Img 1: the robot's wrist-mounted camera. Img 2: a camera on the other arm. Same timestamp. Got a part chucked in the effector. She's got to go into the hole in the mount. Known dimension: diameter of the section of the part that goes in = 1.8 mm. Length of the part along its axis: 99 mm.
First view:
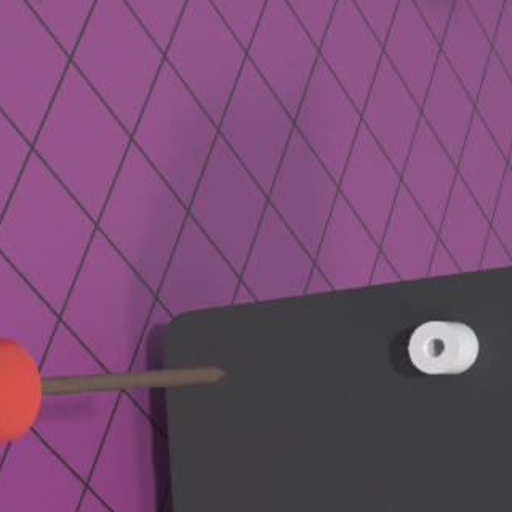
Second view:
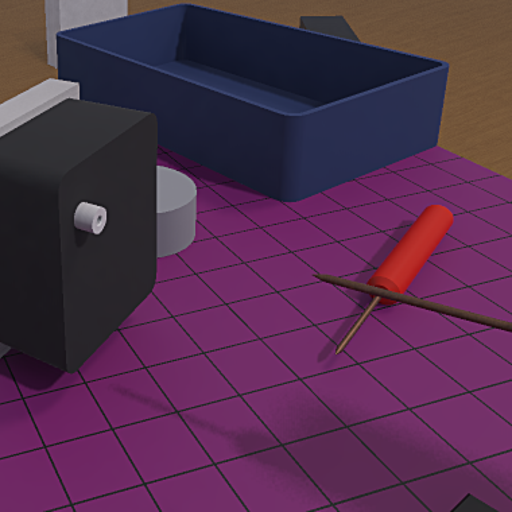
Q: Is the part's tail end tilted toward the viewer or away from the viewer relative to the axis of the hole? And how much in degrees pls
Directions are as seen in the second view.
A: Away, 2°
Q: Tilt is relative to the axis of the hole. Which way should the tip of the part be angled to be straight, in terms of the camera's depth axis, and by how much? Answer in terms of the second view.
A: Away from the camera, 2°
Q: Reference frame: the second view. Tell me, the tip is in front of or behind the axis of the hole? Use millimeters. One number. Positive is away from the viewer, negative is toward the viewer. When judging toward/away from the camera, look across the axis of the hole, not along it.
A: +2.8
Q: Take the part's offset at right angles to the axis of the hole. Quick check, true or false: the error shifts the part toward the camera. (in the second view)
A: False
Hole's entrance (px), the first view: (434, 347)
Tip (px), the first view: (225, 373)
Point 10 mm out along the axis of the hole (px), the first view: (398, 347)
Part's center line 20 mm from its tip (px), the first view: (119, 381)
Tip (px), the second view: (311, 274)
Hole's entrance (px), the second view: (99, 220)
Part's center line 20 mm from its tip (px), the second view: (415, 302)
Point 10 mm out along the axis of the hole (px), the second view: (134, 230)
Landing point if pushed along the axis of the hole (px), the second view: (106, 215)
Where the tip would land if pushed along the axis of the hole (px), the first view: (434, 372)
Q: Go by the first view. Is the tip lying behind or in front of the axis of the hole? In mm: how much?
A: In front, 0.2 mm
